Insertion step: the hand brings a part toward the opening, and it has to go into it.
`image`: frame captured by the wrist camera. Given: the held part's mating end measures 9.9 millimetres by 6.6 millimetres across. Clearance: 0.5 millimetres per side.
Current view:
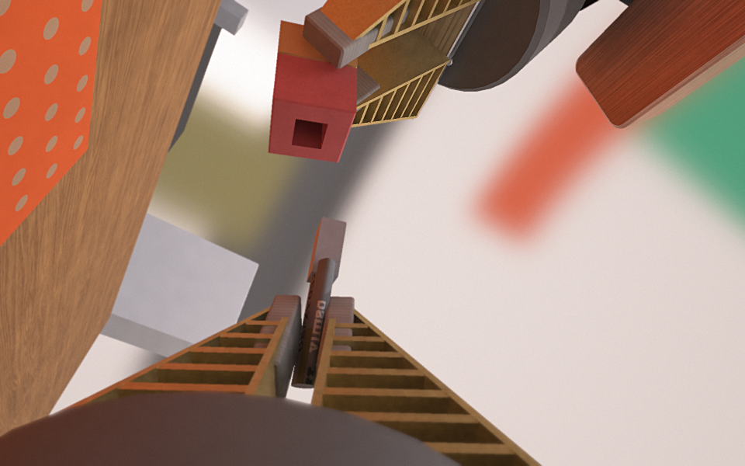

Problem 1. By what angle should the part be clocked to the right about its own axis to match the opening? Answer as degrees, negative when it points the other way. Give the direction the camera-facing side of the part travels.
-1

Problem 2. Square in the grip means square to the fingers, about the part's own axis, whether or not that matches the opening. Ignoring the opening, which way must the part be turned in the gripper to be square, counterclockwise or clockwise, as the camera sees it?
It must be turned counterclockwise in the gripper.

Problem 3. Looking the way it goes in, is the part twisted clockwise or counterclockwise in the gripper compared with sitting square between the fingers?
It's twisted clockwise in the gripper.

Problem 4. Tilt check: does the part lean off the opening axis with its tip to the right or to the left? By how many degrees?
7 degrees right

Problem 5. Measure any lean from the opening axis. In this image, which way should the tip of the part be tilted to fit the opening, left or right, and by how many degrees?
Left, 7 degrees

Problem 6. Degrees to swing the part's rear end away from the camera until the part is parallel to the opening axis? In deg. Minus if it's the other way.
1

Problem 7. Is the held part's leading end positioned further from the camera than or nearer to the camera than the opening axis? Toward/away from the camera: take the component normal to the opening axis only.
Further

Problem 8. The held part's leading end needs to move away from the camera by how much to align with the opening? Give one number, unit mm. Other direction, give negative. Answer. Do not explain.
-18

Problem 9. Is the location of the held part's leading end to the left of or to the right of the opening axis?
Right

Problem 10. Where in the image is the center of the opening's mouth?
[309, 134]

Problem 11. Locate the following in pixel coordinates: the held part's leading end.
[331, 226]

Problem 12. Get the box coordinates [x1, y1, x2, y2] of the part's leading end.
[317, 216, 346, 235]

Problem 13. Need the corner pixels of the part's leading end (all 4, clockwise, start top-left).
[322, 216], [346, 222], [338, 235], [317, 230]

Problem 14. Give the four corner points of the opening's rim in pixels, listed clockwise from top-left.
[295, 118], [328, 124], [321, 149], [291, 144]

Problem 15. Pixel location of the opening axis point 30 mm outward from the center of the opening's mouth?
[301, 249]

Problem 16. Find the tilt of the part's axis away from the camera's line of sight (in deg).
66

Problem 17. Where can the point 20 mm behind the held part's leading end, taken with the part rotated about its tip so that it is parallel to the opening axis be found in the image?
[328, 299]

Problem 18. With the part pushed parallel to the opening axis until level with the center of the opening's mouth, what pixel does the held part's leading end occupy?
[333, 173]
